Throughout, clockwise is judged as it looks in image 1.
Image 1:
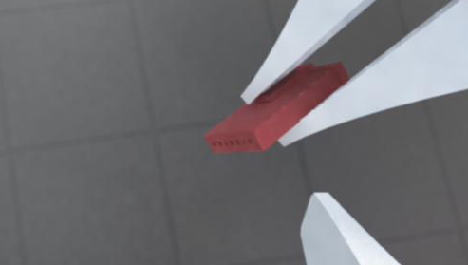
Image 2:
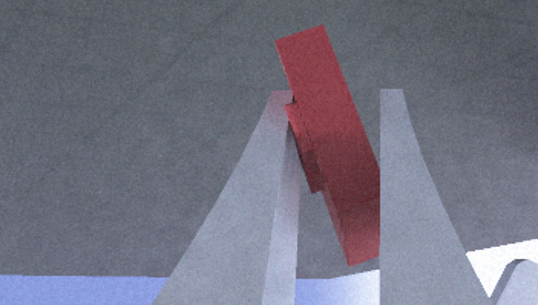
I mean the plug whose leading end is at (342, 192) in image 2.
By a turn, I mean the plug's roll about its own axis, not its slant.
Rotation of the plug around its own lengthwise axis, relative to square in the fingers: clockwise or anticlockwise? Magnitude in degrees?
Clockwise, 20°
